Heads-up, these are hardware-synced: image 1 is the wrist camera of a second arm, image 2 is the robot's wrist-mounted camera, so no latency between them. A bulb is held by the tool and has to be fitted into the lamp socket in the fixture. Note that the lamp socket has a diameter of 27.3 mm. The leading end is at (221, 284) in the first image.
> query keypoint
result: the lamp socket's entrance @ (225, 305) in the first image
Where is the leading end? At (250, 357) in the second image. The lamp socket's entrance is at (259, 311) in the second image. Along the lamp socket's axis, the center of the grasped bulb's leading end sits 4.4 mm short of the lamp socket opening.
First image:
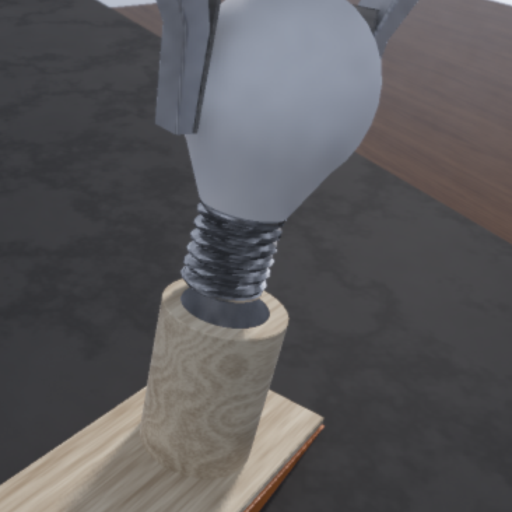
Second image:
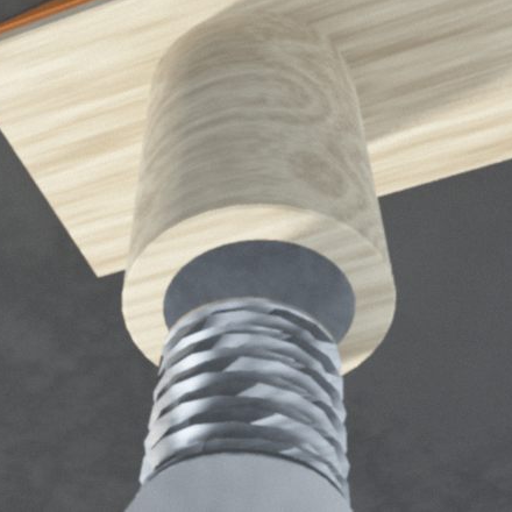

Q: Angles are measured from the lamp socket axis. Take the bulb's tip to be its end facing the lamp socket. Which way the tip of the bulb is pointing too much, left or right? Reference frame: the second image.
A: It points too much to the right.

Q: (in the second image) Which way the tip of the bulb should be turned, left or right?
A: It should be turned to the left.

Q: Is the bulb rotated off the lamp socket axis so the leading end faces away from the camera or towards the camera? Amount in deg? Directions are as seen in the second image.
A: 1 degree away

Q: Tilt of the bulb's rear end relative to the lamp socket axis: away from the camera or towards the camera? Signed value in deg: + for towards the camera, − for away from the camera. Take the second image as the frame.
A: 1

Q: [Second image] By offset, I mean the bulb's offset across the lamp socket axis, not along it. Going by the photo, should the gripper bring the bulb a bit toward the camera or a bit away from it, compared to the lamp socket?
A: A bit toward the camera, 4.7 mm.

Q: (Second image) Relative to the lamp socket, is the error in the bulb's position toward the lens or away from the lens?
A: Away from the lens

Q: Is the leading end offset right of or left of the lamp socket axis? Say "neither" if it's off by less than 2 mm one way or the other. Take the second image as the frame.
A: neither
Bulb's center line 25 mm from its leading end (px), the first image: (243, 207)
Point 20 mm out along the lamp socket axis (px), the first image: (238, 244)
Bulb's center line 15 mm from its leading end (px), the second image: (246, 445)
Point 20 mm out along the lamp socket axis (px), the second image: (262, 427)
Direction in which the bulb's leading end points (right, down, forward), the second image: [0.05, -0.62, 0.78]
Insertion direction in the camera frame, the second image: [-0.01, -0.64, 0.77]
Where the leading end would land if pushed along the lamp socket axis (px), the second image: (250, 334)
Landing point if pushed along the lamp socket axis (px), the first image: (218, 297)
